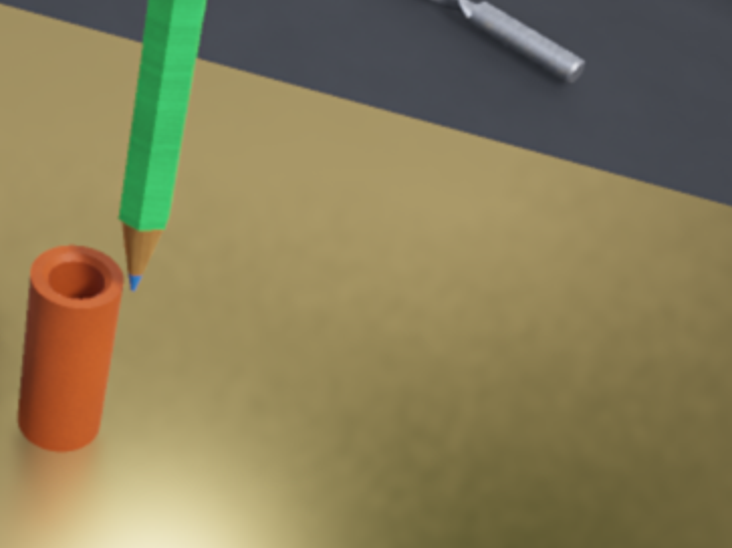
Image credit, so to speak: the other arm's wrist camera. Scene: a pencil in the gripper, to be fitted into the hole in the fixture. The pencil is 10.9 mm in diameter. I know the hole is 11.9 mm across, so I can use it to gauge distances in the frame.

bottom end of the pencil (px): (132, 289)
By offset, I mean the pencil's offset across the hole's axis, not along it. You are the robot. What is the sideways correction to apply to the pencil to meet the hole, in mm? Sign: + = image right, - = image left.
-12 mm
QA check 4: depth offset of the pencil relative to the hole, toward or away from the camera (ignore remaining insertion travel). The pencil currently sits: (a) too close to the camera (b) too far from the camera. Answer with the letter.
a
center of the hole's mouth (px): (77, 275)
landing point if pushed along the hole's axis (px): (132, 293)
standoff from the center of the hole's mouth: 1 mm
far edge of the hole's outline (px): (80, 257)
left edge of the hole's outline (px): (48, 271)
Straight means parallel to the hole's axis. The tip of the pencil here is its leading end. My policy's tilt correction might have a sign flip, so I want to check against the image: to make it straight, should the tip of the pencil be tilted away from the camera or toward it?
The tip should be tilted away from the camera.
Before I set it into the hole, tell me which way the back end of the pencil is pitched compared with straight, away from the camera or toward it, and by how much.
Away from the camera by 8.8°
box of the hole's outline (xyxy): [48, 256, 105, 295]
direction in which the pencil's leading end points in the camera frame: [-0.14, 0.79, 0.59]
